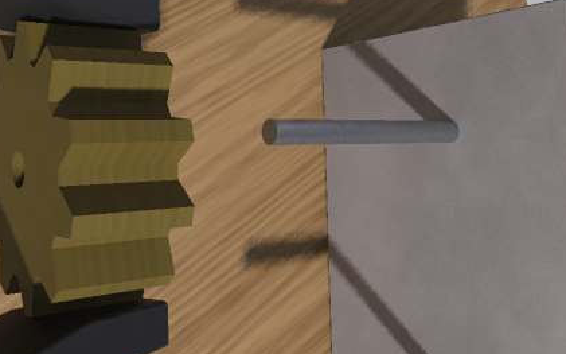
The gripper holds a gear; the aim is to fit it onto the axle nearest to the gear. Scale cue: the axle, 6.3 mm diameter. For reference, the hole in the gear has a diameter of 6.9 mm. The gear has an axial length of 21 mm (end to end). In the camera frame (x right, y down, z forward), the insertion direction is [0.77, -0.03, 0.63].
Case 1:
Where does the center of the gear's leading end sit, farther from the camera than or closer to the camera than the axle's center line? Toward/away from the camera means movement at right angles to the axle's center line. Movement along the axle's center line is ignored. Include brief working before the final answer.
Leading end at (128, 165), axle at (269, 132)
Gap along the axis ≈ 38.7 mm
Pushed straight on, it lands at (285, 160)
Its miss has a component of 15.2 px closer to the camera
Scale that way ≈ 2.52 px/mm
Offset = 15.2 / 2.52 = 6.0 mm
=> Closer
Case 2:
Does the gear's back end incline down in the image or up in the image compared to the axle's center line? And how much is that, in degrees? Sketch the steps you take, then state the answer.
Leading end at (128, 165)
20 mm back along its center line: (26, 169)
If it were straight, that would be at (26, 168)
The difference has a component of 0.9 px down in the image
At about 5.51 px/mm, that's 0.9 / 5.51 = 0.2 mm
Its back end leans asin(0.2 / 20) = 1° that way, so its leading end points up in the image
=> 1° down
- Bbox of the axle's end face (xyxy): [261, 118, 277, 145]
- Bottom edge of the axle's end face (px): (269, 145)
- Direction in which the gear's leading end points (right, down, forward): [0.78, -0.04, 0.63]
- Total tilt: 0°
